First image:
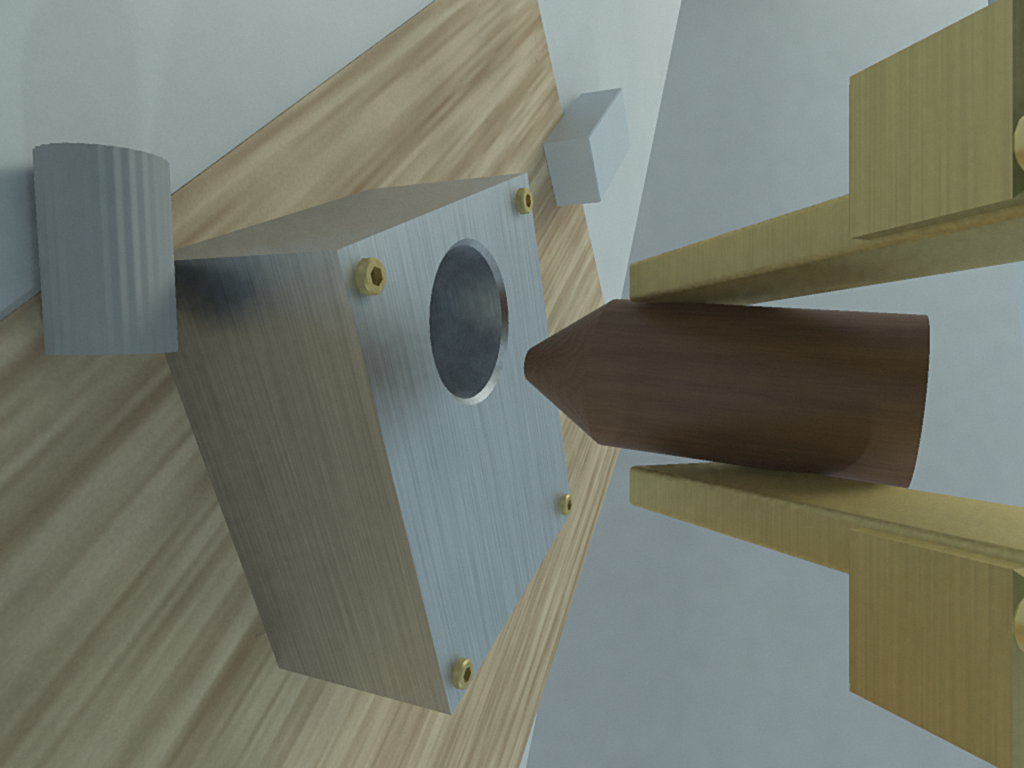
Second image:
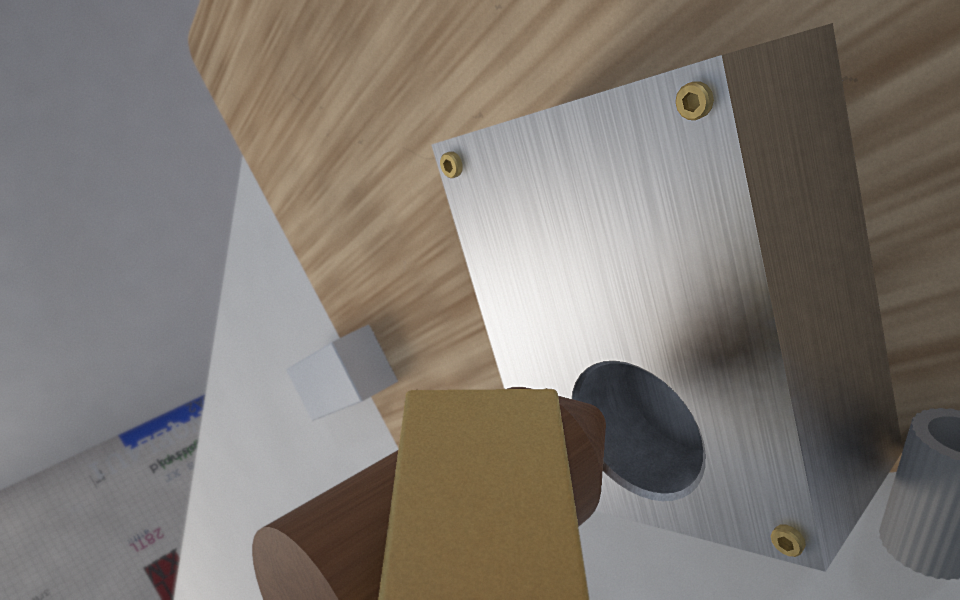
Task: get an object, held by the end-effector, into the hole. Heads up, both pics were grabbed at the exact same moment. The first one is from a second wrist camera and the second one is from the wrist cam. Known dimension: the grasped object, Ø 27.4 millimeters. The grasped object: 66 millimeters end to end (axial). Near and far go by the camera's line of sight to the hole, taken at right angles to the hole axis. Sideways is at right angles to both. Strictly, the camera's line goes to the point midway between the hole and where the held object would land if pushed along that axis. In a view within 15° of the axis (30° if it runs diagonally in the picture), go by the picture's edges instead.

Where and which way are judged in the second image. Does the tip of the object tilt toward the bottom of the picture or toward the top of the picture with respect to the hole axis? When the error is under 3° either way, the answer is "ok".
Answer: ok

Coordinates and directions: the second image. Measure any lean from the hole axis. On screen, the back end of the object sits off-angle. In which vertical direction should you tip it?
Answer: Down

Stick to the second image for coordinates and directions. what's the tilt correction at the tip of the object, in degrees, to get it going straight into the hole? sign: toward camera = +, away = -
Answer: +3.5°

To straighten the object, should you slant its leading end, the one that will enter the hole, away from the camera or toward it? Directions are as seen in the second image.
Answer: toward

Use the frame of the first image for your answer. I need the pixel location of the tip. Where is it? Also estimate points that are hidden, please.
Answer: (530, 364)

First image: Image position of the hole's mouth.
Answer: (473, 322)

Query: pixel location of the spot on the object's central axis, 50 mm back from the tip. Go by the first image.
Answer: (805, 391)

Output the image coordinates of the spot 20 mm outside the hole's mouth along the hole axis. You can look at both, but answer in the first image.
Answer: (567, 322)

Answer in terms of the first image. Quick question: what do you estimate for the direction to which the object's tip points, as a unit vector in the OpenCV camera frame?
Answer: [-0.90, -0.10, 0.42]

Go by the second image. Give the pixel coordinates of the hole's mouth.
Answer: (633, 431)

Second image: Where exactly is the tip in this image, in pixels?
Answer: (591, 419)

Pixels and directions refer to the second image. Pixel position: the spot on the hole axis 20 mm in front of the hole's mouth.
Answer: (575, 481)

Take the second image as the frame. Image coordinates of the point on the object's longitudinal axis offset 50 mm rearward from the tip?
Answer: (396, 556)

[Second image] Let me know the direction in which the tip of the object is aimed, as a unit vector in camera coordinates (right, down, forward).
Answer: [0.69, -0.30, 0.66]

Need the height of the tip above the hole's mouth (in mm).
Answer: 11 mm

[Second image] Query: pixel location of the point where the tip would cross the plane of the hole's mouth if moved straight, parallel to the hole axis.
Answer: (623, 394)

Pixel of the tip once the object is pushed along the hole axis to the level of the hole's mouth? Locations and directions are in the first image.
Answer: (480, 363)
